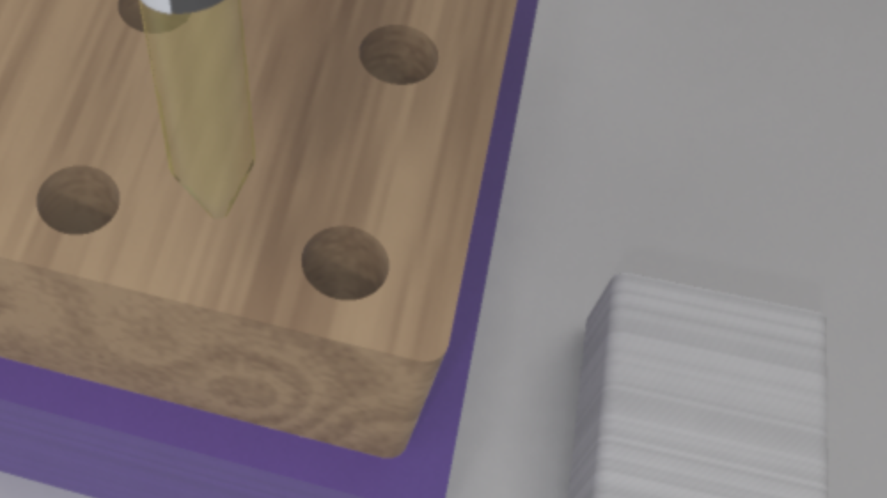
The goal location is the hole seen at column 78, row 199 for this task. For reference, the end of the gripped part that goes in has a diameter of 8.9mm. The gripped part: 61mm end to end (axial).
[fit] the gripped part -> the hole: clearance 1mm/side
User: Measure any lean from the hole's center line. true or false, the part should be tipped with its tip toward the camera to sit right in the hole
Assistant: false
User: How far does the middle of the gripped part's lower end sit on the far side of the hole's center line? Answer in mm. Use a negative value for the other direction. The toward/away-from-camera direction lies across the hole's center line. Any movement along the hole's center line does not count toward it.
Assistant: -16.6
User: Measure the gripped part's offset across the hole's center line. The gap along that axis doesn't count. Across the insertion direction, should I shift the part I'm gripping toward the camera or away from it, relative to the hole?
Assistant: I should shift it away from the camera.
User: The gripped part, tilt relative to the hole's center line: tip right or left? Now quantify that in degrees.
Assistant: 6° right
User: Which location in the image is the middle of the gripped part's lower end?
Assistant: [219, 211]
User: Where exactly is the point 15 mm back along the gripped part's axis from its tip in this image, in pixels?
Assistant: [204, 107]
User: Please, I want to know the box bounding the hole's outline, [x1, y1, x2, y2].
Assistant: [36, 165, 119, 234]
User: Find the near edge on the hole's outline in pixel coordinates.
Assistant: [79, 234]
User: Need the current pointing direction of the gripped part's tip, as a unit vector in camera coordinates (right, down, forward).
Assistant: [0.14, 0.62, 0.77]
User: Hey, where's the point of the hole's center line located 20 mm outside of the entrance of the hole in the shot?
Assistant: [64, 100]
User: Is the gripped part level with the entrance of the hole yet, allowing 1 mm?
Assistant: No
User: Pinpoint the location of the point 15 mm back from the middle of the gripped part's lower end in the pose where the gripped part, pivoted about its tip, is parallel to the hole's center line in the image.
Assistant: [222, 124]
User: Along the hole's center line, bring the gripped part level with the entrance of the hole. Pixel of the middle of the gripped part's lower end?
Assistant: [215, 304]
